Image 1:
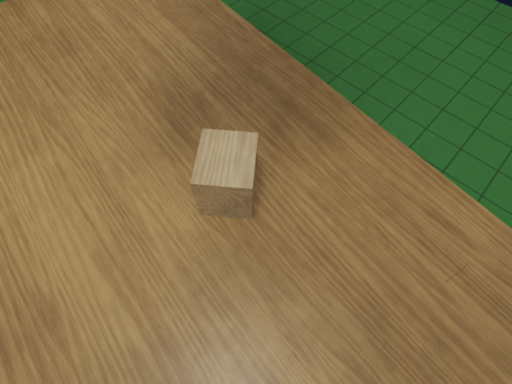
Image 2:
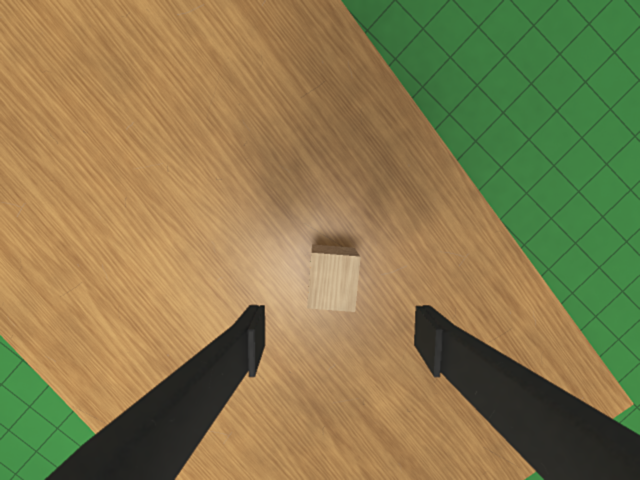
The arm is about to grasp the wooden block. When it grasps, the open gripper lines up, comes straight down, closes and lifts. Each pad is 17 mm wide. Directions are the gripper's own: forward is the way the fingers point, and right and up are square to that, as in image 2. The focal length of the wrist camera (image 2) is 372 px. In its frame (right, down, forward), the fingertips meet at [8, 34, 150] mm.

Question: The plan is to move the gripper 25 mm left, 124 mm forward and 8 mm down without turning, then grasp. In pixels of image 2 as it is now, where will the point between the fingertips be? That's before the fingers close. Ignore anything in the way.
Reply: [294, 274]

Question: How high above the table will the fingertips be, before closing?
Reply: 11 mm

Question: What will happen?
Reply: A finger hits the wooden block on the way in.

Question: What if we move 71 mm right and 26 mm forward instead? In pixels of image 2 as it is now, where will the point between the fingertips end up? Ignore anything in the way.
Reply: [485, 305]

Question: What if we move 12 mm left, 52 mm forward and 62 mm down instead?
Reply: [311, 397]

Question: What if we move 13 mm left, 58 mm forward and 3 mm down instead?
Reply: [310, 293]

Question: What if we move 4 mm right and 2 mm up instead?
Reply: [349, 319]

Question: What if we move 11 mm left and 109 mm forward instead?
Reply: [314, 268]

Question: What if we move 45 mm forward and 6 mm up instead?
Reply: [334, 283]

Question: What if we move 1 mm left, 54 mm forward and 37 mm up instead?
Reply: [333, 222]
